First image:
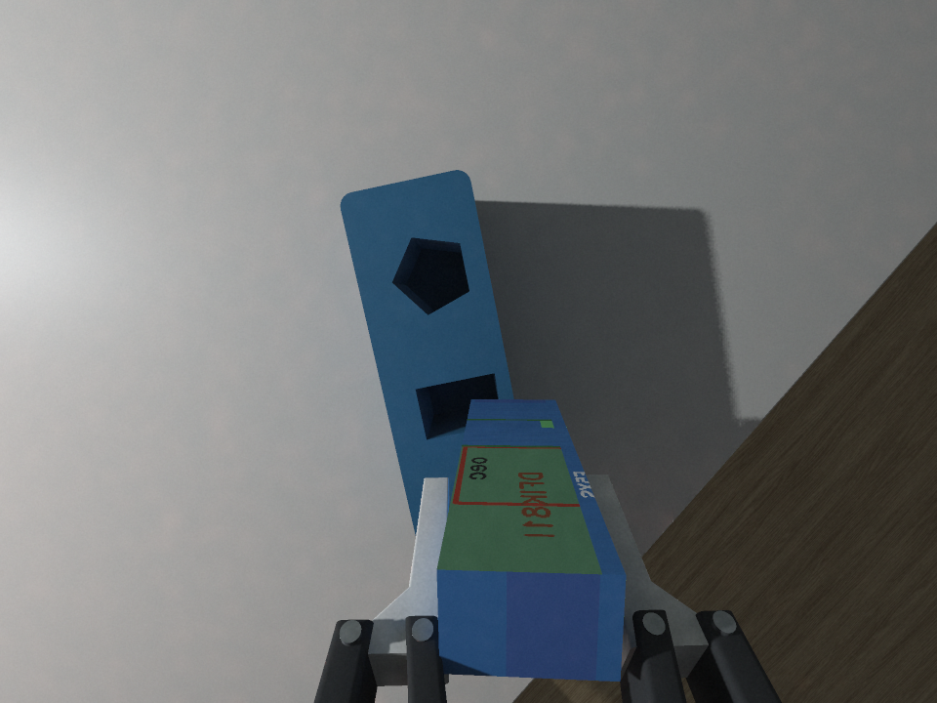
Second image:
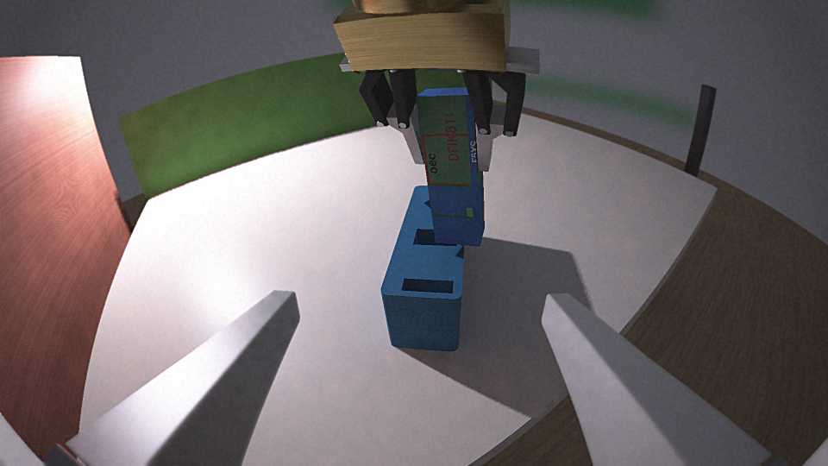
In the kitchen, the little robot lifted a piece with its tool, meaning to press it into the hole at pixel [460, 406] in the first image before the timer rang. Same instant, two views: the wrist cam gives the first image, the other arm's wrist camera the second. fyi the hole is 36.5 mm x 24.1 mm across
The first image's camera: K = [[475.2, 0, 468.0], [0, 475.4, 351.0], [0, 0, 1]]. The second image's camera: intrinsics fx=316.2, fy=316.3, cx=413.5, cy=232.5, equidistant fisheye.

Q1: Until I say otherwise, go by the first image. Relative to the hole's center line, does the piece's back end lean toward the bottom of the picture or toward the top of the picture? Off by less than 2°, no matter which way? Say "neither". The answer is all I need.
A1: Down

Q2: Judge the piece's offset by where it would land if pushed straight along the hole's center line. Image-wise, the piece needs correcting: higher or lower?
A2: Higher

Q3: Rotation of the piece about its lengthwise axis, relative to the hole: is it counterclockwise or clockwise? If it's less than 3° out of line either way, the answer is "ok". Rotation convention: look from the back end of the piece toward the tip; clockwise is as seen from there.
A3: Clockwise

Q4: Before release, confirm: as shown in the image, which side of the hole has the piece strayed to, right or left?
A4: Right

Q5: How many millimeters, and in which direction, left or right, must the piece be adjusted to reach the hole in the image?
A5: 23.1 mm, left

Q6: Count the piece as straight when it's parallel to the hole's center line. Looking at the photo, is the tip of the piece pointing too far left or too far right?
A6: It's pointing too far right.
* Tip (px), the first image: (512, 425)
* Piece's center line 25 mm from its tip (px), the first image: (514, 447)
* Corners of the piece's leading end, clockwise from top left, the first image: (471, 399), (555, 399), (554, 451), (471, 450)
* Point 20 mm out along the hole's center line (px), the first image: (459, 417)
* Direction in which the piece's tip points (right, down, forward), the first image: [0.06, -0.19, 0.98]
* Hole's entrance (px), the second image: (435, 237)
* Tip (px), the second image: (460, 235)
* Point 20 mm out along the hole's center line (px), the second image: (435, 217)
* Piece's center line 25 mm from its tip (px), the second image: (458, 209)
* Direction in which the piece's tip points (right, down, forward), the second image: [0.14, 0.79, 0.59]
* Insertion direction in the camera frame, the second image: [0.06, 0.83, 0.56]
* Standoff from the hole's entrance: 10.0 mm
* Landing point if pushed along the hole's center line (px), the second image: (460, 245)
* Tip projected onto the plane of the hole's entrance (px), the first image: (510, 419)

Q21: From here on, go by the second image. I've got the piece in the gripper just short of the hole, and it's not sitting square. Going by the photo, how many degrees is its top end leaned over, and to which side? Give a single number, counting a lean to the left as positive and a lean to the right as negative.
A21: 5°

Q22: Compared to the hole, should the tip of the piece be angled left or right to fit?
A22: Left.
